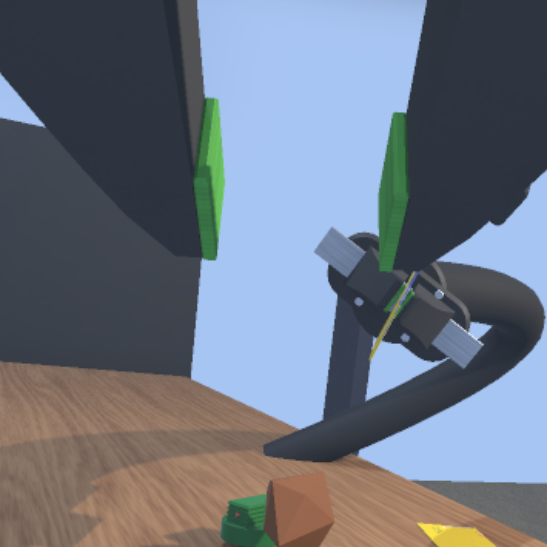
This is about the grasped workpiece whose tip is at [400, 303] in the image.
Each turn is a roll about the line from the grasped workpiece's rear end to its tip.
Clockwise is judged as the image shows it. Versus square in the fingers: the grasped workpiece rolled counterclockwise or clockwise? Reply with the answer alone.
Counterclockwise

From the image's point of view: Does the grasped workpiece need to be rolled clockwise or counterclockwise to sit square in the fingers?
Clockwise

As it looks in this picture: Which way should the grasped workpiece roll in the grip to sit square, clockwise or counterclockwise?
Clockwise
